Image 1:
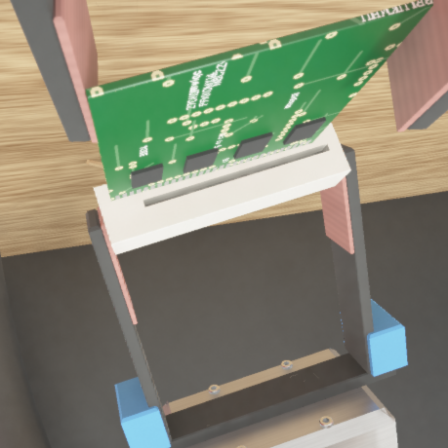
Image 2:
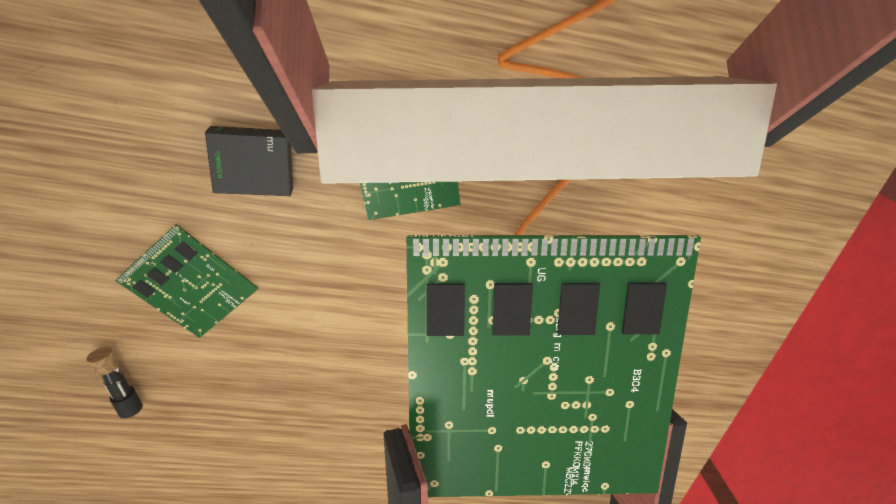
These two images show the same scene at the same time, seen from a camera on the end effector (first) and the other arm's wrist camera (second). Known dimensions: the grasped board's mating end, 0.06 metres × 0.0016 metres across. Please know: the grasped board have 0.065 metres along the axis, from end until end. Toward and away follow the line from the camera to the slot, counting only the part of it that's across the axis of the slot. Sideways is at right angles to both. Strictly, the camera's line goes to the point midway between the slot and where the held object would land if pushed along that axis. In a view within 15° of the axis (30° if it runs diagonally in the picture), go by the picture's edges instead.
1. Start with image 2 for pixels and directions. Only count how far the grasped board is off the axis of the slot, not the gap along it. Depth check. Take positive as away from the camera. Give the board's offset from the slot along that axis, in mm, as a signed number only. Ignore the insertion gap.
+1.6
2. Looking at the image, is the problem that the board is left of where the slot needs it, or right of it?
It's right of it.
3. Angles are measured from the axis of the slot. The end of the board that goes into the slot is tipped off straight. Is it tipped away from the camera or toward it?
away
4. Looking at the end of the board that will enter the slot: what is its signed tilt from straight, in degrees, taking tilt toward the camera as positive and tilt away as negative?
-3°
